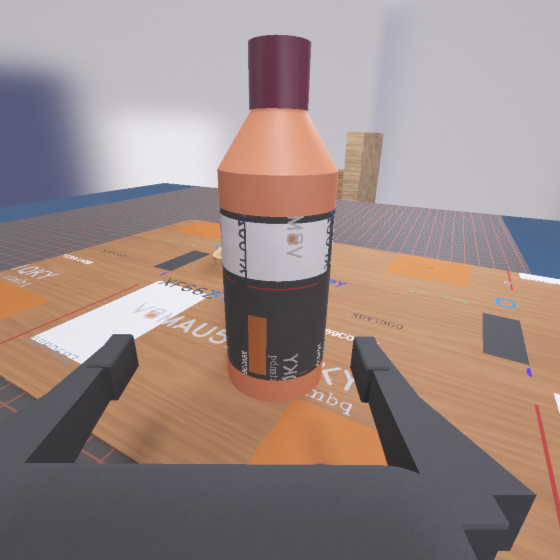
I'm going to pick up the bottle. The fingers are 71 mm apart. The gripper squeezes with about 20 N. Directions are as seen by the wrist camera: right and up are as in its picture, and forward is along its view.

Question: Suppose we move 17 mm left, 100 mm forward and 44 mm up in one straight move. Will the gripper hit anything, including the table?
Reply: Yes
